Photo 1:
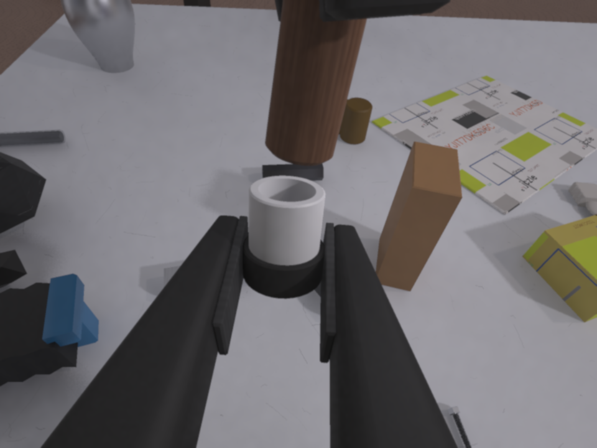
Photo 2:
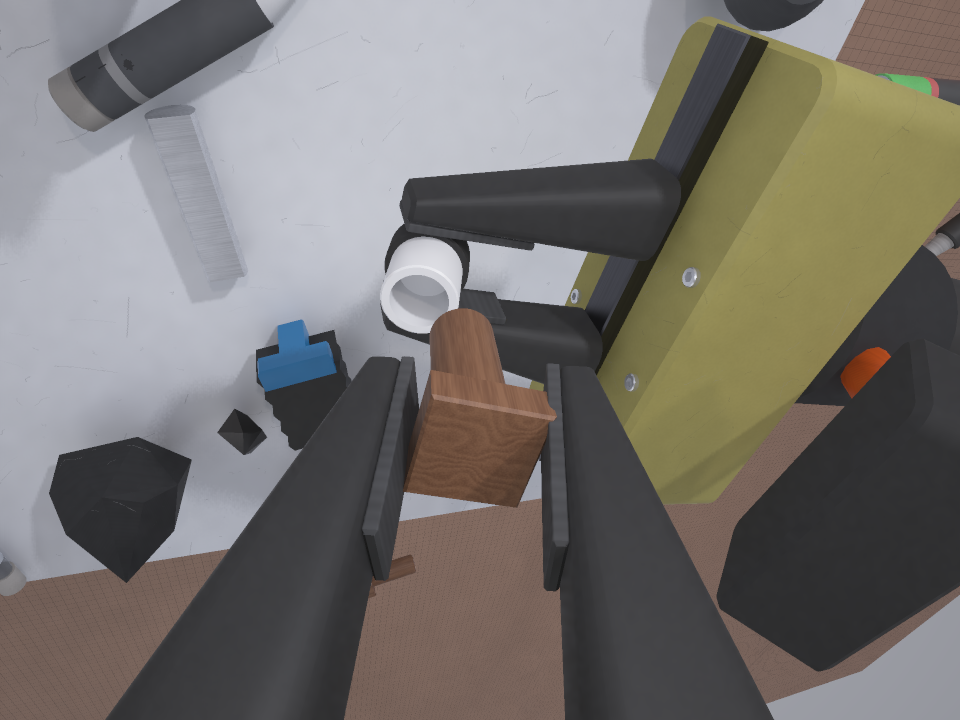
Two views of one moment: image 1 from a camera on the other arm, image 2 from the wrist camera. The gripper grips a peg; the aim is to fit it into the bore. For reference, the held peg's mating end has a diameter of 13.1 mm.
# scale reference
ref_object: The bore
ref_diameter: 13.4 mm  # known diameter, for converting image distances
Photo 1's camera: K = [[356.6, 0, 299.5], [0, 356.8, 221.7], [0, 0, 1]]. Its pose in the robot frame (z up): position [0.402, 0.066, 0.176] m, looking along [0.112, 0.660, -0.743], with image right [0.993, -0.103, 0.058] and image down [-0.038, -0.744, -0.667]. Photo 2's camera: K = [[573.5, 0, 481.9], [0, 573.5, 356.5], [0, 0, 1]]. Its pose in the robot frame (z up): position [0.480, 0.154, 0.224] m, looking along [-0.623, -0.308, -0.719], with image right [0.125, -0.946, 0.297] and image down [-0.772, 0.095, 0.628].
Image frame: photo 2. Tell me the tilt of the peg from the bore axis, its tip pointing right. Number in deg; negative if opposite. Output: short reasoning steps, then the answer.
Tip at (461, 334)
30 mm back along its center line: (473, 424)
If it were straight, that would be at (451, 435)
The difference has a component of 19.6 px right
At about 6.12 px/mm, that's 19.6 / 6.12 = 3.2 mm
Its back end leans asin(3.2 / 30) = 6° that way, so its tip points left
So: -6

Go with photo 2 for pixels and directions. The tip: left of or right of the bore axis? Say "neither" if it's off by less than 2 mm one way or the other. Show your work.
Tip at (461, 334), bore at (419, 301)
Gap along the axis ≈ 12.0 mm
Pushed straight in, it lands at (464, 304)
Its miss has a component of 44.9 px right
Scale that way ≈ 4.5 px/mm
Offset = 44.9 / 4.5 = 10.0 mm
So: right

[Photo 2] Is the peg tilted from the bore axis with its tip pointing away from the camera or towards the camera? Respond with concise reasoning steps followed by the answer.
Tip at (461, 334)
30 mm back along its center line: (473, 424)
If it were straight, that would be at (451, 435)
The difference has a component of 13.5 px towards the camera
At about 4.53 px/mm, that's 13.5 / 4.53 = 3.0 mm
Its back end leans asin(3.0 / 30) = 6° that way, so its tip points away from the camera
So: away

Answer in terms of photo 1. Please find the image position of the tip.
(298, 152)

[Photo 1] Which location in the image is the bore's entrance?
(287, 189)

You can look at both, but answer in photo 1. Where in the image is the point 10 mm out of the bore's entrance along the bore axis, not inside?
(289, 146)

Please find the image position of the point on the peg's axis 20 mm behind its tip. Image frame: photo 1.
(320, 36)

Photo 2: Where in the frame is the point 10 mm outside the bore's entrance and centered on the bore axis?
(413, 325)

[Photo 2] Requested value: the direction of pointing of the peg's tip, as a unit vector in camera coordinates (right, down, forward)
[-0.10, -0.52, 0.85]

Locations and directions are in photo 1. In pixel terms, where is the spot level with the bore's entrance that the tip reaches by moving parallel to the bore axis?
(294, 209)
